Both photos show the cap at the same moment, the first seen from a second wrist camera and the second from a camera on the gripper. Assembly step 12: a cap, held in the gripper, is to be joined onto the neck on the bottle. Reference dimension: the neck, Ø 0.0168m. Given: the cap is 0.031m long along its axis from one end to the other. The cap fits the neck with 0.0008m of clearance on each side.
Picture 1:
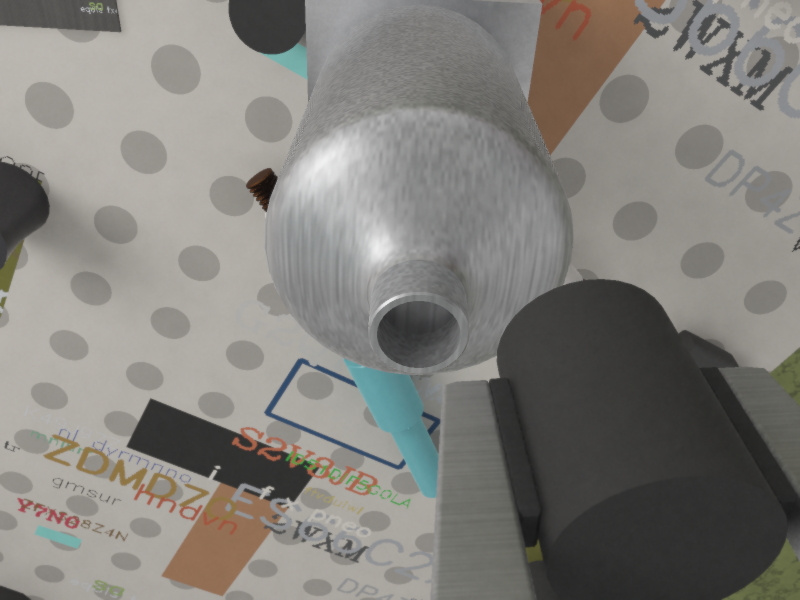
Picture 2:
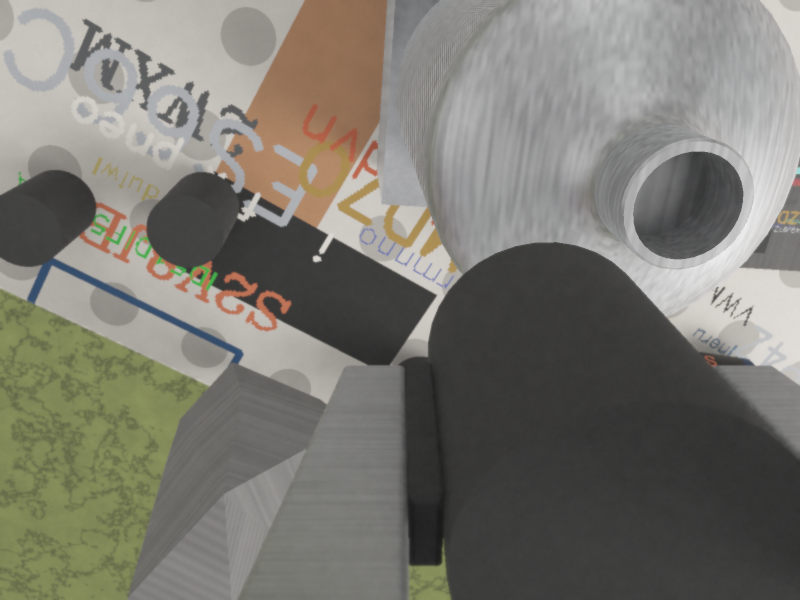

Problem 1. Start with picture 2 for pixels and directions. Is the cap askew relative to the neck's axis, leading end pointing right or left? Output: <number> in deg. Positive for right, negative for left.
3
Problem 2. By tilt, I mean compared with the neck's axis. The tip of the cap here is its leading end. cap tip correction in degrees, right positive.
-3
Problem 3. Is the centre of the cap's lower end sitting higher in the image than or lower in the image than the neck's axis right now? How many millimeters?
lower, 10.0 mm
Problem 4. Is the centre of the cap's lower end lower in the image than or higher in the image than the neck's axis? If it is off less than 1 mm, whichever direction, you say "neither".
lower
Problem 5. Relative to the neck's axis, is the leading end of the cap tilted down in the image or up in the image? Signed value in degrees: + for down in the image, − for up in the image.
2
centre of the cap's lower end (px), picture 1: (582, 349)
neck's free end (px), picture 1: (418, 335)
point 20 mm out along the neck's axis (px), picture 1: (419, 421)
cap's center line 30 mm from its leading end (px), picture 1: (660, 543)
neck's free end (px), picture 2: (688, 207)
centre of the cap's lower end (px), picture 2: (538, 347)
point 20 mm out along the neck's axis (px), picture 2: (779, 263)
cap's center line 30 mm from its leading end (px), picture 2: (625, 549)
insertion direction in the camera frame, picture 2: [-0.06, -0.40, 0.92]
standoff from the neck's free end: 16.9 mm
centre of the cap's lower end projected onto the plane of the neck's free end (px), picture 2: (506, 286)
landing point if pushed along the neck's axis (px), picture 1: (560, 281)
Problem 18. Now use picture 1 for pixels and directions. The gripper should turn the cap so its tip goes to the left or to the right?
So the tip goes to the right.
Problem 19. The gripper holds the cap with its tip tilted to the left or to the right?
The tip is tilted to the left.
